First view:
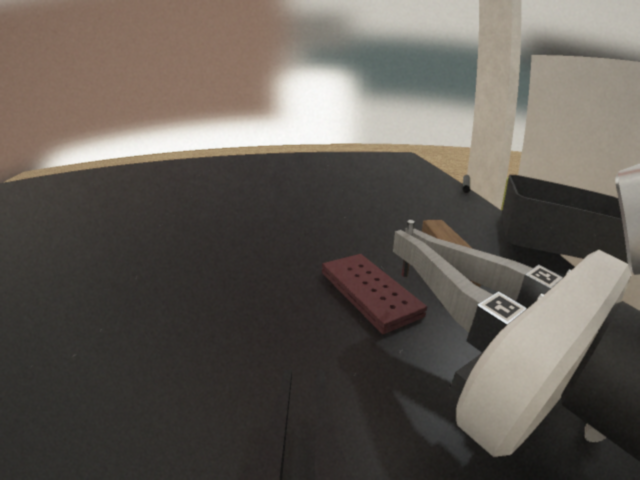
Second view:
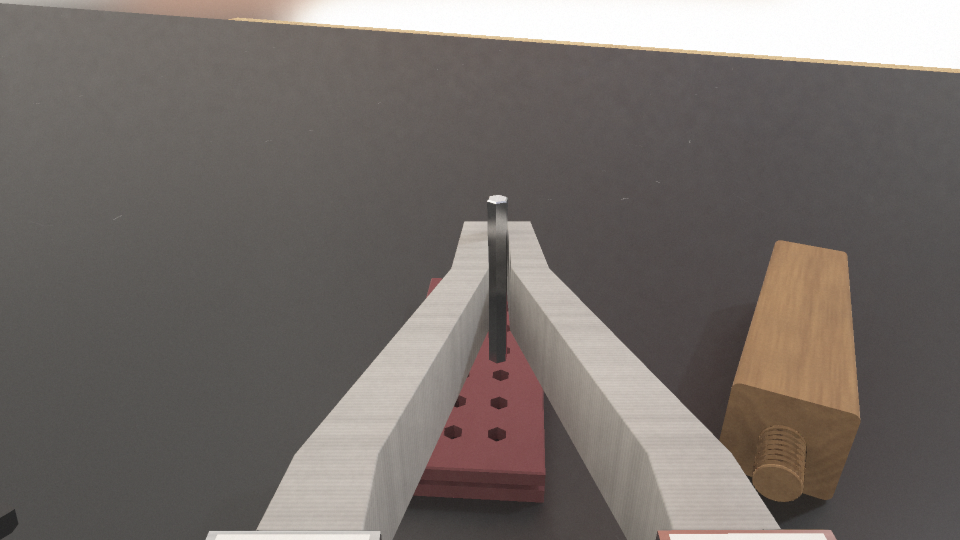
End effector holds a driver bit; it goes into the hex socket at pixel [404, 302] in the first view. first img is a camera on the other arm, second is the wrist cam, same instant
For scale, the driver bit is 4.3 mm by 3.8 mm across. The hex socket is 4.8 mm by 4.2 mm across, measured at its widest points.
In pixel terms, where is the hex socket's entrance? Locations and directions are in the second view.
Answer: (496, 434)
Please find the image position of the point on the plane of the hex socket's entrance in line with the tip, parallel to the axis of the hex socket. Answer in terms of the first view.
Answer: (401, 299)
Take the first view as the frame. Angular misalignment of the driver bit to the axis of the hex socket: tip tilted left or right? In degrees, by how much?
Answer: right, 0.9°
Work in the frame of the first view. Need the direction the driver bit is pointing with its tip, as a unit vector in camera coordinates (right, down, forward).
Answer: [0.01, 0.90, 0.44]
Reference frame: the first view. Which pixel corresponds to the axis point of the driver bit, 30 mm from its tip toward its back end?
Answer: (409, 234)
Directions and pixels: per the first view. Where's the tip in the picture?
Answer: (404, 275)
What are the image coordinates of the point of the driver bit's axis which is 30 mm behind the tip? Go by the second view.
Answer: (497, 237)
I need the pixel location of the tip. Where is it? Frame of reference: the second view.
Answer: (498, 358)
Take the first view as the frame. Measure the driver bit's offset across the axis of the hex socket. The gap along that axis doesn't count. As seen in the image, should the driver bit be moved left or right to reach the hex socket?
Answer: Right
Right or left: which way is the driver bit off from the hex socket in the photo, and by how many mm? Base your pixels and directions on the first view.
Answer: Left, 2.7 mm
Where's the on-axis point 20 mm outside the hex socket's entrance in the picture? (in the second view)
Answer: (497, 365)
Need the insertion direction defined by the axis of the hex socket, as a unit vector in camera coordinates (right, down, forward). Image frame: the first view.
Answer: [0.00, 0.90, 0.44]
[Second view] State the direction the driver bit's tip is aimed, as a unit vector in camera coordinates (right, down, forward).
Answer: [0.02, 0.88, 0.48]
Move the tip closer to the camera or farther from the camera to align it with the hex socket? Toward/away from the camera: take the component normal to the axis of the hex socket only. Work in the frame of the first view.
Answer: closer
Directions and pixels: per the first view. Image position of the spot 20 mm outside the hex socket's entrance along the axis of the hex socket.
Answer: (408, 277)
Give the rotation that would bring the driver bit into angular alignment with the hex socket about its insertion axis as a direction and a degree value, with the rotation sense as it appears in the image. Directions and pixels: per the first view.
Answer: anticlockwise 5.9 deg
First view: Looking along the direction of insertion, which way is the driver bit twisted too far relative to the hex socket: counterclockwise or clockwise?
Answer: clockwise
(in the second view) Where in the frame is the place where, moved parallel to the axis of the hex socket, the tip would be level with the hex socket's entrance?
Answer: (497, 422)
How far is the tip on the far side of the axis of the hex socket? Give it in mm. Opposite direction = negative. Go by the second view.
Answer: 3.8
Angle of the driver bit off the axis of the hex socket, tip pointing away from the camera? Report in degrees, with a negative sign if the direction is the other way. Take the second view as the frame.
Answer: -0.5
